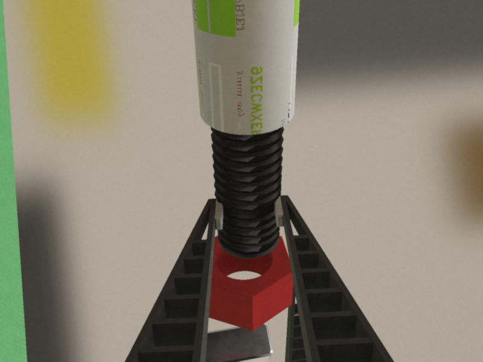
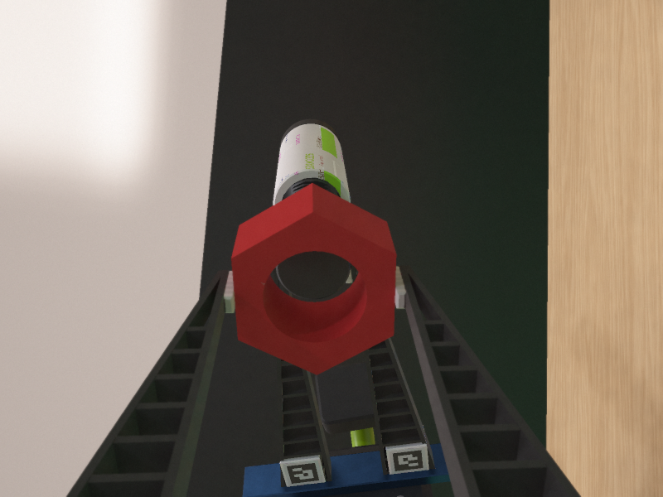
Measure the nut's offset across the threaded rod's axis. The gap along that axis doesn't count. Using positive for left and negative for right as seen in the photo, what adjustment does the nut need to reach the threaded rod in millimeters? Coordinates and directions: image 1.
-2 mm

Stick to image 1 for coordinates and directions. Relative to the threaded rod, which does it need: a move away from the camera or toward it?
toward

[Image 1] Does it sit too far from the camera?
Yes.

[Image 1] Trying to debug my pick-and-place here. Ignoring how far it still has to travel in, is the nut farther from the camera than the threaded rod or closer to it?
Farther
